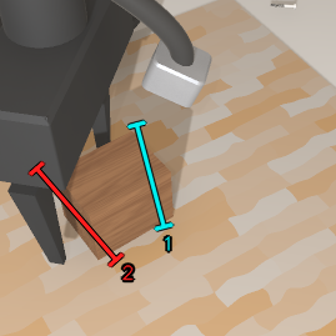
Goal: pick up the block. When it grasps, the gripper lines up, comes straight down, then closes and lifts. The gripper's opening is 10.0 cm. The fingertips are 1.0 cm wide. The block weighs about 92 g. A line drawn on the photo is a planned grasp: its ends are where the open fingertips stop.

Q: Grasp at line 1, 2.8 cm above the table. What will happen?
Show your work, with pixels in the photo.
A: Open fingertips: (136, 124) and (163, 226)
Way in: clear.
The fingers overlap it by 2.1 cm from their tips.
They meet a corner or a slope.
That's too steep for friction to hold.
Answer: It slips out as the fingers close.
